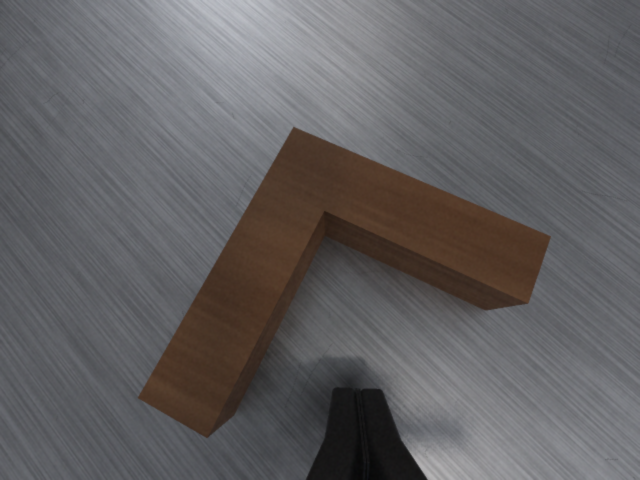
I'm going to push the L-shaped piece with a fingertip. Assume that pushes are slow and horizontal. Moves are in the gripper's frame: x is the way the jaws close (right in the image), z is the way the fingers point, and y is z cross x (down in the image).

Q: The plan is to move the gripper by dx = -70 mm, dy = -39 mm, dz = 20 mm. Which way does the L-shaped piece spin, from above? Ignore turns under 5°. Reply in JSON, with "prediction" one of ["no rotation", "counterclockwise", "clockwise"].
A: {"prediction": "clockwise"}

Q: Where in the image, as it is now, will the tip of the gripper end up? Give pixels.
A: [160, 274]

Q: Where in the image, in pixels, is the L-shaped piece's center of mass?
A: [330, 257]

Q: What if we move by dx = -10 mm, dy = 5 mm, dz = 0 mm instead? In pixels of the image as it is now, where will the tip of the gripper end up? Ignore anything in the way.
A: [324, 430]
